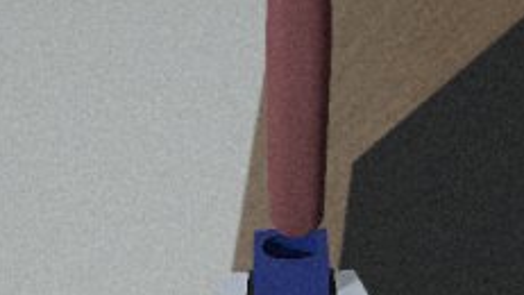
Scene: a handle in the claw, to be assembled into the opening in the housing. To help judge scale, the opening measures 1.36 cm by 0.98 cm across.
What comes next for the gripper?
Tilt the handle's tail end 5 degrees away from the viewer, pivoting on its leading end. Shift the handle 1.4 mm to the left and 1.2 mm away from the viewer. Then guide it straight in.
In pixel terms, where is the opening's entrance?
(290, 246)
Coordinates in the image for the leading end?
(296, 229)
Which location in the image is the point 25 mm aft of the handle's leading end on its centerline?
(297, 140)
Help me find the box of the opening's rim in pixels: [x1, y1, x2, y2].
[262, 233, 318, 258]
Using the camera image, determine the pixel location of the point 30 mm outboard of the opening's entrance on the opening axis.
(288, 135)
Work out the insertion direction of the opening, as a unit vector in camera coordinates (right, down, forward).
[0.12, 0.77, 0.63]
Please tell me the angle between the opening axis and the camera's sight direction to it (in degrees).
53 degrees
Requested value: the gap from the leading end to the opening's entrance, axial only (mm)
5.7 mm
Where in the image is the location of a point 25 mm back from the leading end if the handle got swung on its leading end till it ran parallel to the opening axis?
(295, 134)
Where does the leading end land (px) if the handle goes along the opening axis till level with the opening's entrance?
(296, 249)
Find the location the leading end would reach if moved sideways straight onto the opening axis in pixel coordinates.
(290, 227)
